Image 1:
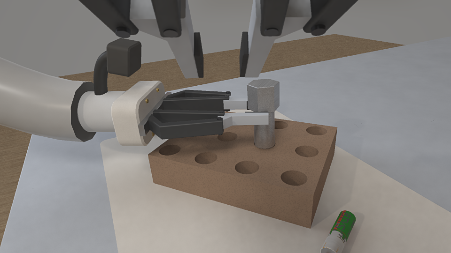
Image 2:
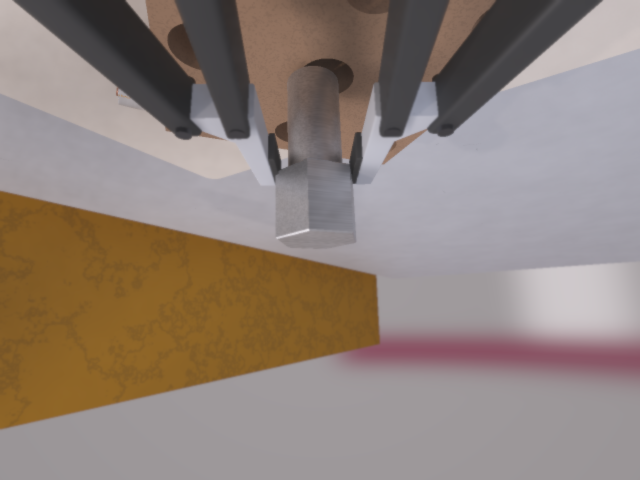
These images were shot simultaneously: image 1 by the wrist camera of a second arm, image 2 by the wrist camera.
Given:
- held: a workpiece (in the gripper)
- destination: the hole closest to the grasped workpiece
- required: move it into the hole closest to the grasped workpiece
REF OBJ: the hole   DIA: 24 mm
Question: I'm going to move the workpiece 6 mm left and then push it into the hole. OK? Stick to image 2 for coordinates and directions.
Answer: Not yet. That move goes the wrong way. Shift the workpiece 6 mm right. Then push it straight in.
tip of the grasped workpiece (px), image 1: (264, 143)
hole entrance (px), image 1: (264, 143)
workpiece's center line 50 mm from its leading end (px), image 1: (263, 101)
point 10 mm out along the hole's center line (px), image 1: (264, 135)
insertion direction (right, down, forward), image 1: [0.06, 0.90, 0.44]
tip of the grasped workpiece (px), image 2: (312, 84)
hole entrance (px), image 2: (326, 78)
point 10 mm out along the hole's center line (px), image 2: (326, 99)
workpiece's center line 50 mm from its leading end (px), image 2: (316, 193)
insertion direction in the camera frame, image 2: [-0.02, -0.98, 0.21]
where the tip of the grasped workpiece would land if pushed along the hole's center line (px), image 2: (312, 78)
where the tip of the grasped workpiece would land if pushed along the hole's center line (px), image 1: (264, 146)
